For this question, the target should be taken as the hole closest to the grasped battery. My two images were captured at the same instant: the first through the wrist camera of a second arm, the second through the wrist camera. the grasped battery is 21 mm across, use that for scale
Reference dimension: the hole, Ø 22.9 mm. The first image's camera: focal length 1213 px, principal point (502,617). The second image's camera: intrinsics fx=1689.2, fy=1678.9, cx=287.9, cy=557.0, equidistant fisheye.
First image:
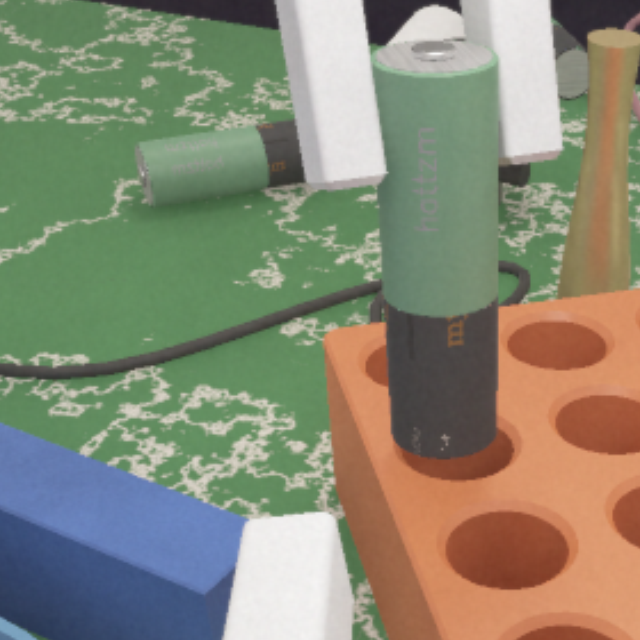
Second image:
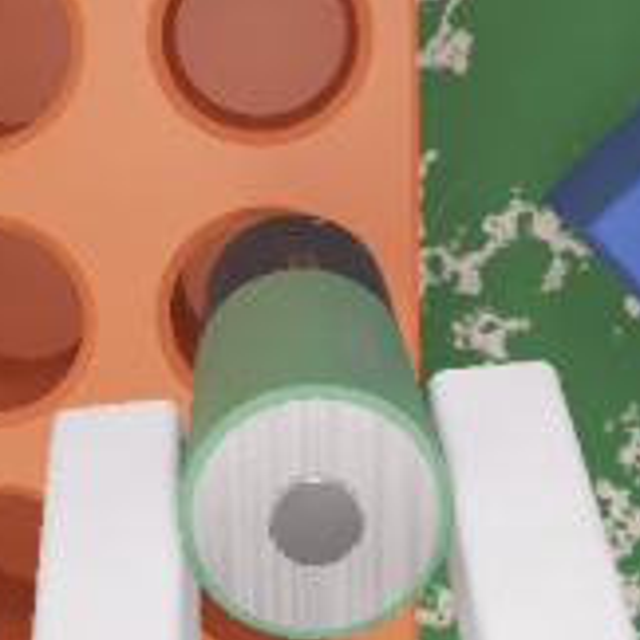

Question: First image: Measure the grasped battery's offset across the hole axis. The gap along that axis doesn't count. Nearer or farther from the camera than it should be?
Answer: nearer
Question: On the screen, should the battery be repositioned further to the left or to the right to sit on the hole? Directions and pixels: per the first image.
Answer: It should be repositioned further to the right.
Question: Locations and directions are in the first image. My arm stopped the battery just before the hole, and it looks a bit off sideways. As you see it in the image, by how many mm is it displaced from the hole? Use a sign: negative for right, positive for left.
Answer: +2.7 mm
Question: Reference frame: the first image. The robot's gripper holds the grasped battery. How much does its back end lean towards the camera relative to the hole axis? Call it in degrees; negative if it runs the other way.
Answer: -3.5
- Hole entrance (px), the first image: (457,442)
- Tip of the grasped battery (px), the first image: (444,432)
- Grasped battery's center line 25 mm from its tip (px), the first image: (441,314)
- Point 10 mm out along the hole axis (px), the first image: (457,400)
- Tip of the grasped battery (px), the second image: (295,302)
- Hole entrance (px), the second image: (266,315)
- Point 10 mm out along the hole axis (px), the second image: (266,331)
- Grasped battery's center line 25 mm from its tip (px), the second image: (301,359)
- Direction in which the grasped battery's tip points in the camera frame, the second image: [-0.02, -0.38, 0.93]
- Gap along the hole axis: 4.6 mm
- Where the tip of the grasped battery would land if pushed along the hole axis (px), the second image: (294,295)
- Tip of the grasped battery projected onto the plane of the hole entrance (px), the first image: (444,451)
